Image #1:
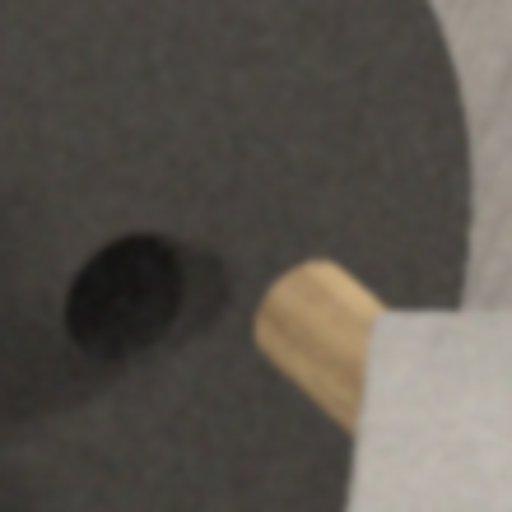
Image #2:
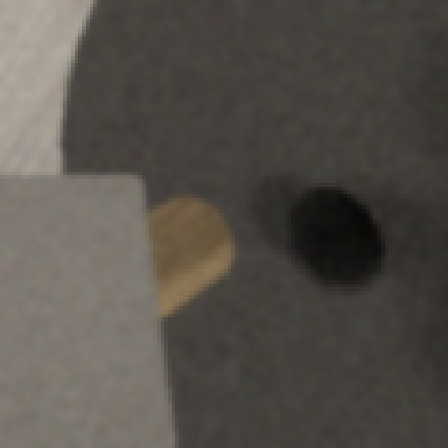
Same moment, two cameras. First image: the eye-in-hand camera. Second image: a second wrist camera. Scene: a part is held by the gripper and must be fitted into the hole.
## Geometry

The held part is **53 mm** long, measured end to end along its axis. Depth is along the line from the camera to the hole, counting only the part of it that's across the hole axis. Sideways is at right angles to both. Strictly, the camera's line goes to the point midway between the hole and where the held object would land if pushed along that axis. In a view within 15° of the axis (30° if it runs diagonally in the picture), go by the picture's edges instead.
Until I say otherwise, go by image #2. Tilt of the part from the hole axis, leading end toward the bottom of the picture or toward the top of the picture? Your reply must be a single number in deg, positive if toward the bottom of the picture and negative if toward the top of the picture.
3
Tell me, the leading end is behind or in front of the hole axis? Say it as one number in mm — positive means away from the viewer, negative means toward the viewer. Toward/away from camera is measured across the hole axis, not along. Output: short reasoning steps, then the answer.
Image #2: leading end at [194, 239], hole at [332, 239]
Image #1: leading end at [304, 313], hole at [130, 301]
Let g be the gap along the axis, d the offset away from image #2's camera, and s the offset downward in image #2
s ≈ -6.0 mm
In image #2 it looks 7.2 mm out along the axis: 0.64 g + 0.77 d + 0.02 s = 7.2
In image #1 it looks -5.5 mm across the axis (down is positive): -0.98 d + 0.19 s = -5.5
Solving: g = 6.1 mm, d = 4.4 mm
Answer: 4.4
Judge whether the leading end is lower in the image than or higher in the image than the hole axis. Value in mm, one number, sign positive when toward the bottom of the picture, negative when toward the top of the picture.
-6.0
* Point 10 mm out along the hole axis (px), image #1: [220, 377]
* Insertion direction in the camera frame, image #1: [-0.58, -0.28, 0.77]
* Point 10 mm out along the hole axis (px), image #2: [260, 302]
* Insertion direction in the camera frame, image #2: [0.58, -0.28, 0.77]
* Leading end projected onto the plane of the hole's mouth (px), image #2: [239, 203]
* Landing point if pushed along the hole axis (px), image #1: [248, 269]
